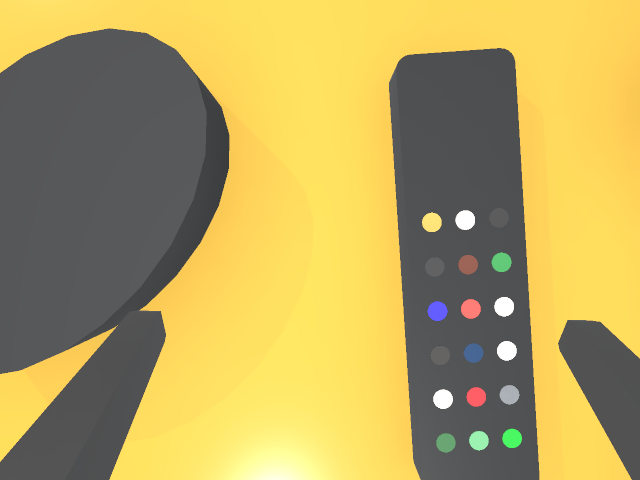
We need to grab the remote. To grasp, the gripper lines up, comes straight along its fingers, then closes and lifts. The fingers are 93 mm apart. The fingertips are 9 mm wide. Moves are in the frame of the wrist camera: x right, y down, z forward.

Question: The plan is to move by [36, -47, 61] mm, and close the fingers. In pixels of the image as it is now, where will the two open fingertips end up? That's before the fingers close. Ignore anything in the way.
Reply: [317, 166] and [567, 171]

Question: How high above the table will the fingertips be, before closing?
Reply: 10 mm

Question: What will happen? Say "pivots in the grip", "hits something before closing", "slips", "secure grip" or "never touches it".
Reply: secure grip
